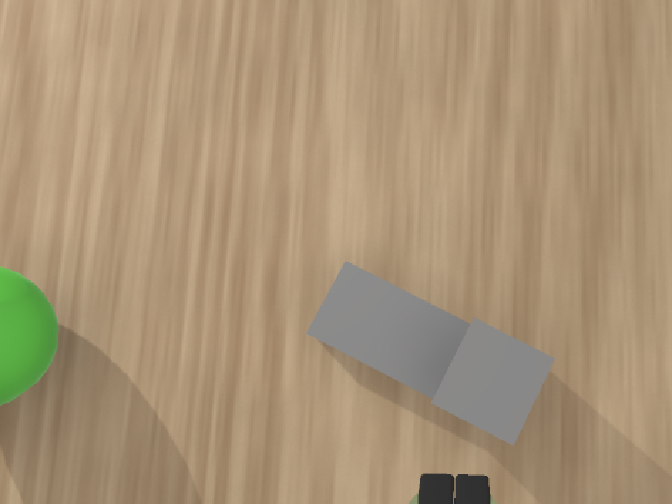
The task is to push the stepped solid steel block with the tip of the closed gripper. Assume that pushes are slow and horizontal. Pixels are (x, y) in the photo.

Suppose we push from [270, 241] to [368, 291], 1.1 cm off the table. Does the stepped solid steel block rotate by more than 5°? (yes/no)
no
